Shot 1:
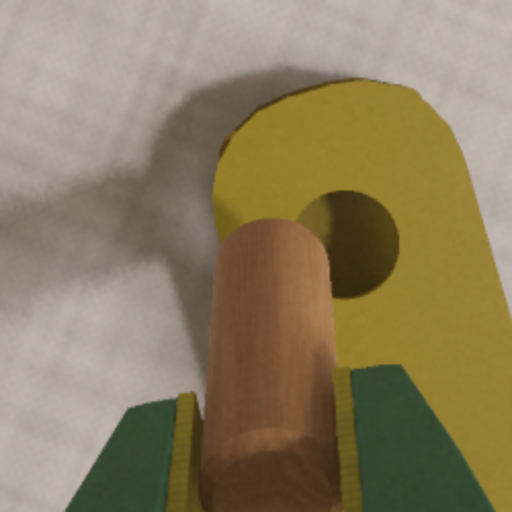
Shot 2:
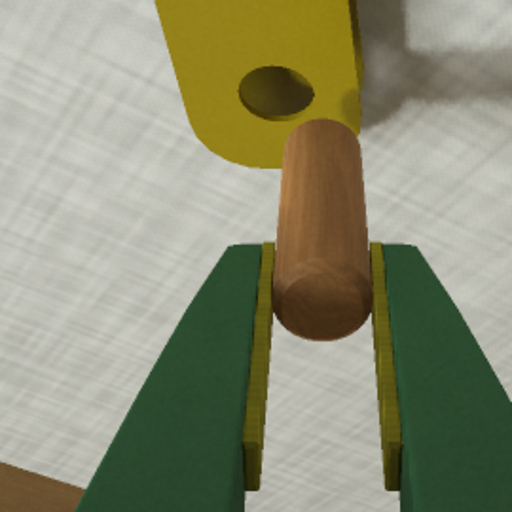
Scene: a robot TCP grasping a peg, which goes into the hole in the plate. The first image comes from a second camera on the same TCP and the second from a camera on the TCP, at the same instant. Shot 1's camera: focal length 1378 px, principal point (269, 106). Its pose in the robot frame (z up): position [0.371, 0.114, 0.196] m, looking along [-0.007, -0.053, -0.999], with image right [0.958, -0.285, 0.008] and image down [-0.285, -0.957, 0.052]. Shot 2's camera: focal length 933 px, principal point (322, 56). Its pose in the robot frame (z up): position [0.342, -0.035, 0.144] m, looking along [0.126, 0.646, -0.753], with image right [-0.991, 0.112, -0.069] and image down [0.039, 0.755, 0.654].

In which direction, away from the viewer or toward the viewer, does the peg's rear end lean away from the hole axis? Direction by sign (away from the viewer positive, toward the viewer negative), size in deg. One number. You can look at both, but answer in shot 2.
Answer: -19
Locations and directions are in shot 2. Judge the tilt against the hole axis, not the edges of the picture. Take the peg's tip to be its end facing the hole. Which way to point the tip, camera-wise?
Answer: Toward the camera.
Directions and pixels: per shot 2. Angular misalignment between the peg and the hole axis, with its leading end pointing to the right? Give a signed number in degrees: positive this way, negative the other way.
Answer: -2
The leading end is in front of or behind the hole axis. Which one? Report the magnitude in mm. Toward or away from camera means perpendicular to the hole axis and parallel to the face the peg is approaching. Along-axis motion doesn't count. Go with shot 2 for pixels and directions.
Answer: Behind, 0.4 mm
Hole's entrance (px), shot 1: (344, 245)
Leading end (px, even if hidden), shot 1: (272, 263)
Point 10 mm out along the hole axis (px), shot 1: (349, 257)
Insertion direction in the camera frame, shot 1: [-0.01, -0.05, 1.00]
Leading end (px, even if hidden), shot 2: (322, 149)
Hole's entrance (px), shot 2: (276, 94)
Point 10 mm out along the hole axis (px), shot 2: (270, 131)
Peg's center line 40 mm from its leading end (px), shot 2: (322, 282)
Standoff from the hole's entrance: 12.5 mm
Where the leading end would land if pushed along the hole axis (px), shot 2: (326, 102)
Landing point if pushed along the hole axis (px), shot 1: (271, 247)
